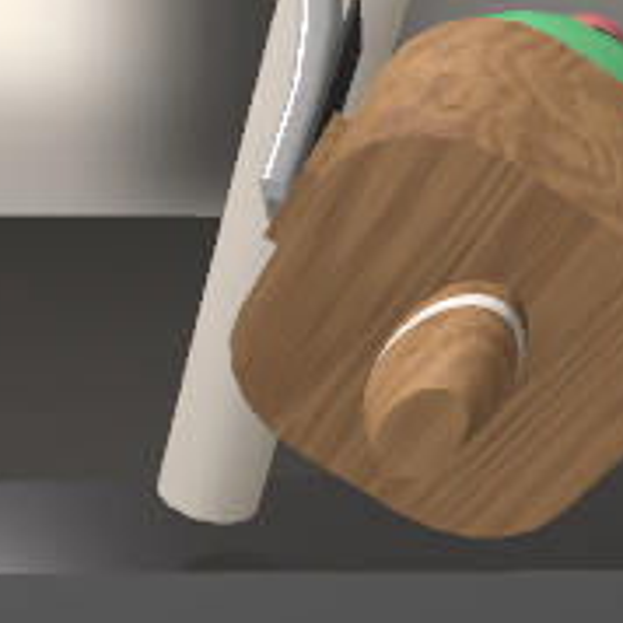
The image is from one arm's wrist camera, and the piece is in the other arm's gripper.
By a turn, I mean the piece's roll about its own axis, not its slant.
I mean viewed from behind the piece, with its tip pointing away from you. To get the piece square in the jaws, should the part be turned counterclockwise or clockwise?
clockwise
